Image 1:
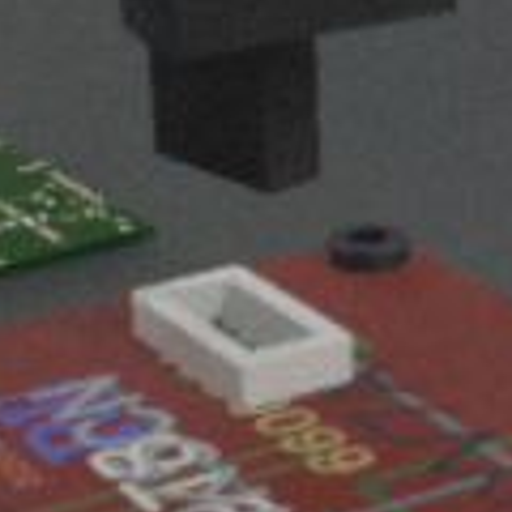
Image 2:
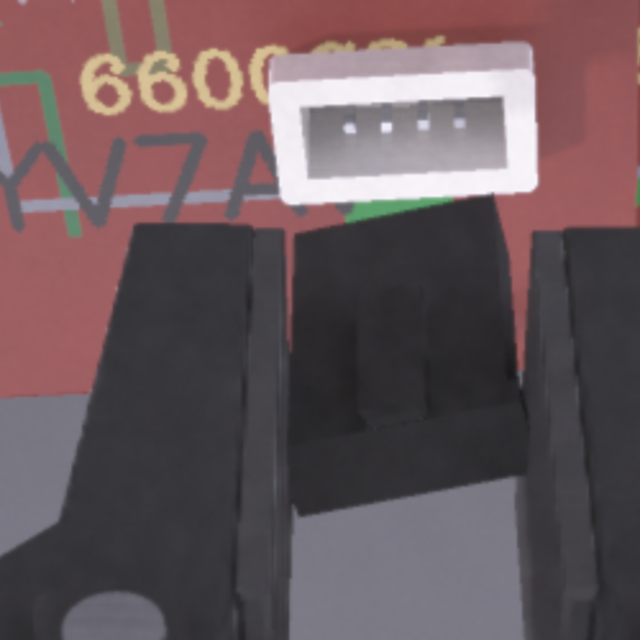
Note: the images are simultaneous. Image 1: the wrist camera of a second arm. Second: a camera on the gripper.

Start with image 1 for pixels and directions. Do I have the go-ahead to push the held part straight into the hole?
No. Twist the held part 10° clockwise, as seen from its rear end. Then push it straight in.
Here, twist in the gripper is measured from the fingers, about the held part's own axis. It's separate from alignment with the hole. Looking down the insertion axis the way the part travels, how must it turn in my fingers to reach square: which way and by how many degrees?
Clockwise, 14 degrees
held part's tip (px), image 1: (236, 167)
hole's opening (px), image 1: (239, 313)
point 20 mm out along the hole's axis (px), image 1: (227, 54)
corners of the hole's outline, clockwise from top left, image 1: (163, 294), (228, 278), (319, 334), (250, 352)
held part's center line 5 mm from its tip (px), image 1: (233, 101)
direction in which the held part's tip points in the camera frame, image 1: [0.04, 0.88, 0.47]
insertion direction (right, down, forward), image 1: [0.04, 0.88, 0.47]
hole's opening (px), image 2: (405, 138)
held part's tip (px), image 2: (402, 241)
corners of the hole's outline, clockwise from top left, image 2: (299, 106), (505, 95), (508, 169), (307, 179)
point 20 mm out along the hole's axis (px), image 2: (409, 321)
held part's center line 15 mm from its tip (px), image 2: (405, 390)
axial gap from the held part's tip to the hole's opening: 11.6 mm
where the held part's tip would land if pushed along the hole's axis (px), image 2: (400, 140)
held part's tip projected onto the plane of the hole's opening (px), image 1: (242, 315)
